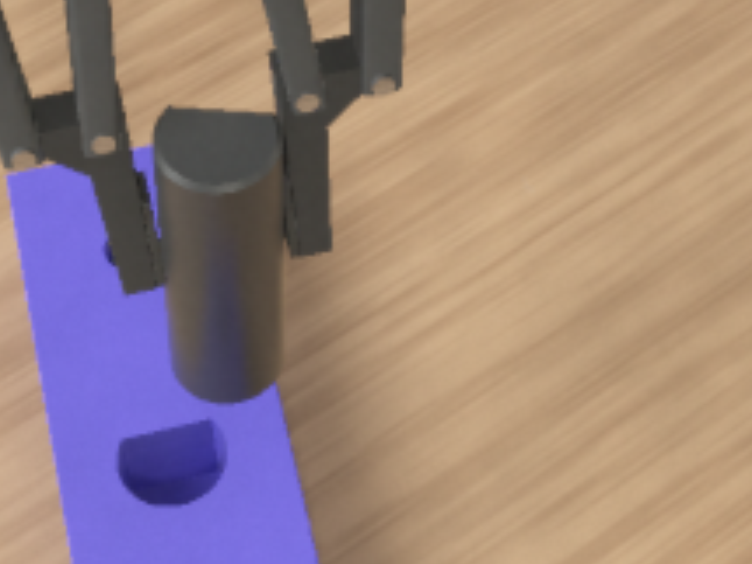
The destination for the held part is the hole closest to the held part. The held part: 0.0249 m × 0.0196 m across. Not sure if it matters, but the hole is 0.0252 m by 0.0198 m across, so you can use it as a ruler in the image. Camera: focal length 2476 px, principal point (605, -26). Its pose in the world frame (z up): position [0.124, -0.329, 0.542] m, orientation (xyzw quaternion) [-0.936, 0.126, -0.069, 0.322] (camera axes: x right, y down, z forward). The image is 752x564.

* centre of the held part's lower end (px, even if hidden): (227, 356)
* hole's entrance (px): (172, 456)
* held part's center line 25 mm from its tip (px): (224, 295)
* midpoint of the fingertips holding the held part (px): (225, 255)
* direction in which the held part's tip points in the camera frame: [-0.09, 0.63, 0.77]
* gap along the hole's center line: 39.5 mm
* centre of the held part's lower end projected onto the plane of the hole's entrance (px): (240, 442)
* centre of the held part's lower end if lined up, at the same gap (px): (156, 370)
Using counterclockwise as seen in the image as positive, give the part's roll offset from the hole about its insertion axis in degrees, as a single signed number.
-17
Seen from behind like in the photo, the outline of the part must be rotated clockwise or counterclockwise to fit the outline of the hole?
counterclockwise
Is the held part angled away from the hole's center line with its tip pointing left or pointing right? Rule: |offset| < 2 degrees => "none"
left
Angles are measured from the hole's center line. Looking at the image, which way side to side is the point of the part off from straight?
Left
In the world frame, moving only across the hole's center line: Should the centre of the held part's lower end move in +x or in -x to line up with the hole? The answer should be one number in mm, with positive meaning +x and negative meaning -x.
-15.5
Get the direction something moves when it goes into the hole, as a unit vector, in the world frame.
[0.00, 0.00, -1.00]
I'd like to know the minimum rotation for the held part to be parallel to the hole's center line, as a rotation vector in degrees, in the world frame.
[0, -3, 0]
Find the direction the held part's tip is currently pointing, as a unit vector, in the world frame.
[-0.05, 0.00, -1.00]
